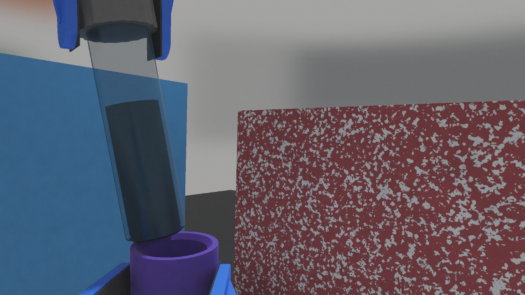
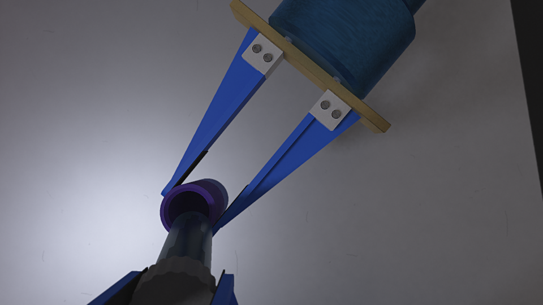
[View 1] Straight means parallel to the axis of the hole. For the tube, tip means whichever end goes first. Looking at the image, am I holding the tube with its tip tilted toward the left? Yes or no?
No
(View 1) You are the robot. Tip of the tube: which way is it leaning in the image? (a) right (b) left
a
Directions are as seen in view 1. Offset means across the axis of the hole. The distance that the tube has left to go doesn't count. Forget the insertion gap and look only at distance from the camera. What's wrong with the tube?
Too far from the camera.
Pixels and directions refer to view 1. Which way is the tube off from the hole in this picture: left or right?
left
